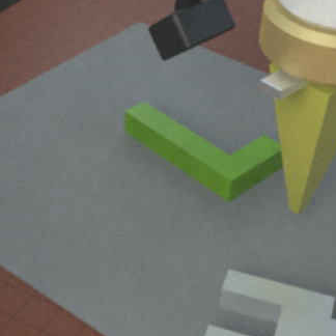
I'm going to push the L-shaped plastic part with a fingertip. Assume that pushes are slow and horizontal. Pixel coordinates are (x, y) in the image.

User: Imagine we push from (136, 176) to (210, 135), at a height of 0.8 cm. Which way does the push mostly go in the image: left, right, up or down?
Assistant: right

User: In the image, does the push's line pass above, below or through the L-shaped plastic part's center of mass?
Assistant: Above it

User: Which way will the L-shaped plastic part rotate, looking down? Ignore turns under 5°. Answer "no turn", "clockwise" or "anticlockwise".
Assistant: clockwise
